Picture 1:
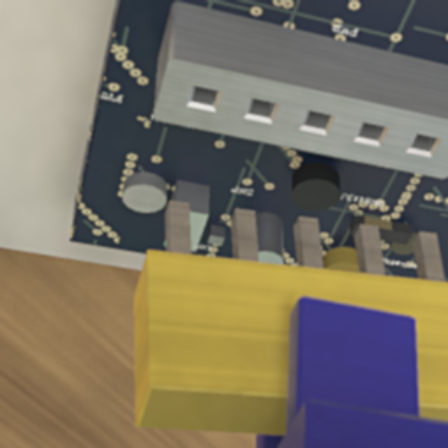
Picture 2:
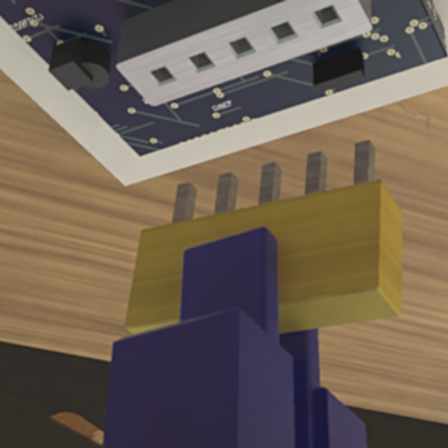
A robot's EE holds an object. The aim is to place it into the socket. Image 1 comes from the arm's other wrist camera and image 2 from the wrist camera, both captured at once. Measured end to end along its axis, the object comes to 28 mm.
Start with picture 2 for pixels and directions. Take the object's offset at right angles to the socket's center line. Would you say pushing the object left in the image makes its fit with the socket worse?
No

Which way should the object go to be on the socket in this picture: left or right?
left

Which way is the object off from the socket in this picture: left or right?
right

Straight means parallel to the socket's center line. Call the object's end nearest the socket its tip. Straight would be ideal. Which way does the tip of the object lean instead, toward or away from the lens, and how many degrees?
Toward the lens, 2.8°

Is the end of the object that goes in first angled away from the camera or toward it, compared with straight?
toward

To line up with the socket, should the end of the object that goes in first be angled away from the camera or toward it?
away

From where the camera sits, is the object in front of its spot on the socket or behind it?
behind

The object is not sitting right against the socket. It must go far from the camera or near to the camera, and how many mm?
Near to the camera, by 3.1 mm.

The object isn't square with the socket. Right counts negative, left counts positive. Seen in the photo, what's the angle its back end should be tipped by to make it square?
-3.4°

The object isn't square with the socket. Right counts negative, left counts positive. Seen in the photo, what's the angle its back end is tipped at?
3.4°
